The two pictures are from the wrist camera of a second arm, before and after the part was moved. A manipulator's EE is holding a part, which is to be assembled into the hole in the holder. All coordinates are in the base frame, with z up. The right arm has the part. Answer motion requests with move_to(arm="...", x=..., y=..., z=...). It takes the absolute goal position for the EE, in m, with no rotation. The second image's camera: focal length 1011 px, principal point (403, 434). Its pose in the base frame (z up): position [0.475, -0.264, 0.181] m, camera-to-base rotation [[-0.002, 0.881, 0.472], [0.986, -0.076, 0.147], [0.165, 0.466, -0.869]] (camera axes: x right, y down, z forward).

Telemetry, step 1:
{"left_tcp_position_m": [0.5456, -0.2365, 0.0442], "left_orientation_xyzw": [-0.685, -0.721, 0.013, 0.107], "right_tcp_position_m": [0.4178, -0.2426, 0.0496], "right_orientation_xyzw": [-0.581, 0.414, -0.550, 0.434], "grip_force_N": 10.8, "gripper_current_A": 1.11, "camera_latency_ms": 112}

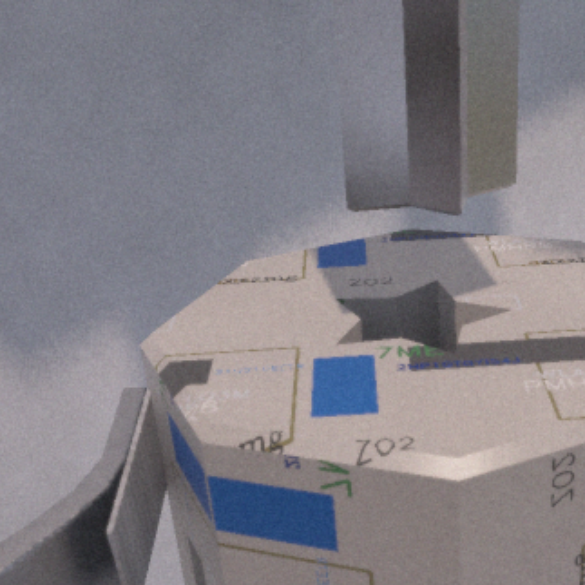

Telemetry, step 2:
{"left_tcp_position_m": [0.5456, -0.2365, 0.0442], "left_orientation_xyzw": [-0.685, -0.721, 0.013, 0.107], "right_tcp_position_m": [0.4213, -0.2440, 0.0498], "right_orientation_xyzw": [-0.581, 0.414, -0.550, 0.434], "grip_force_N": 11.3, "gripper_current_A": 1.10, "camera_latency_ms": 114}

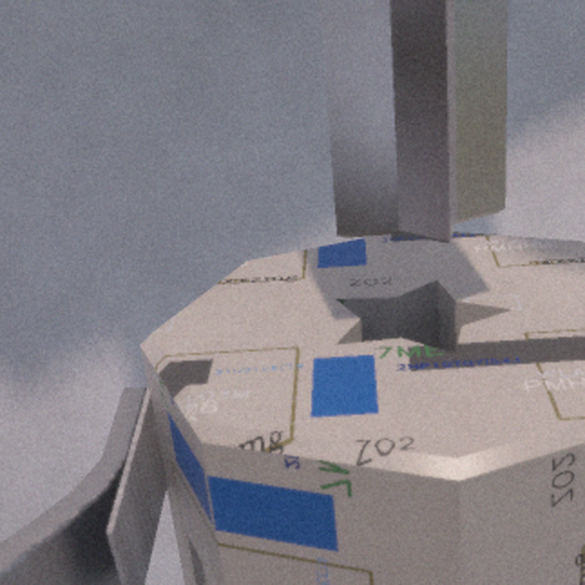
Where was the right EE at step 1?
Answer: [0.4178, -0.2426, 0.0496]

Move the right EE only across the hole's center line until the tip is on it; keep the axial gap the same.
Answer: move_to(arm="right", x=0.4213, y=-0.2442, z=0.0498)
